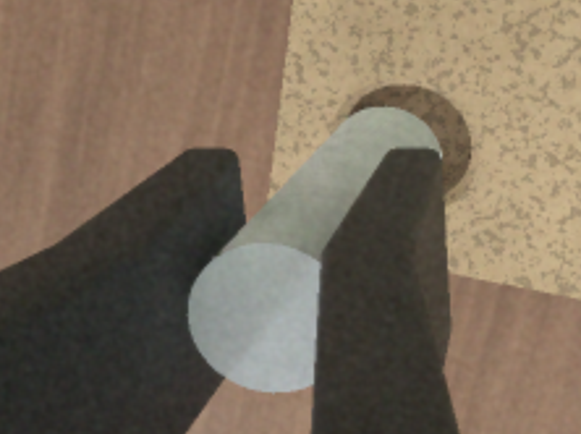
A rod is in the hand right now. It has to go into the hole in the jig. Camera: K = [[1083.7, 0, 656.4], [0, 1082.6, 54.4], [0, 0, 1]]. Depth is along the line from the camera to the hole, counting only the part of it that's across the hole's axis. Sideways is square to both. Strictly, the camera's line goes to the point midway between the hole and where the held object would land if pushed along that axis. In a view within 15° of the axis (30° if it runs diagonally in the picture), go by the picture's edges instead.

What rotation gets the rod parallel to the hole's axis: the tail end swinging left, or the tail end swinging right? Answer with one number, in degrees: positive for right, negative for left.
2.7

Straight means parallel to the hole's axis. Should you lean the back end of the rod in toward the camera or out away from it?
away

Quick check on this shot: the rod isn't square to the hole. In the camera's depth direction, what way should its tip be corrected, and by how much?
Toward the camera, 5.2°

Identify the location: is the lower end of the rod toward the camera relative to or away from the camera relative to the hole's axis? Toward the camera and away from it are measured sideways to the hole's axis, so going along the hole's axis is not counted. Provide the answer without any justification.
toward
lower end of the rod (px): (385, 161)
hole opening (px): (404, 148)
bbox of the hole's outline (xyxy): [339, 88, 470, 206]
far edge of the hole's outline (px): (377, 199)
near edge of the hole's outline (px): (433, 96)
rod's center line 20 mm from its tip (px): (346, 215)
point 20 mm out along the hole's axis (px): (371, 210)
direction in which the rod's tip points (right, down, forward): [0.00, -0.23, 0.97]
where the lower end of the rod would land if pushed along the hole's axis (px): (403, 128)
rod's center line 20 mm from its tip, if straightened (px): (346, 230)
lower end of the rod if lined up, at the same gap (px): (386, 182)
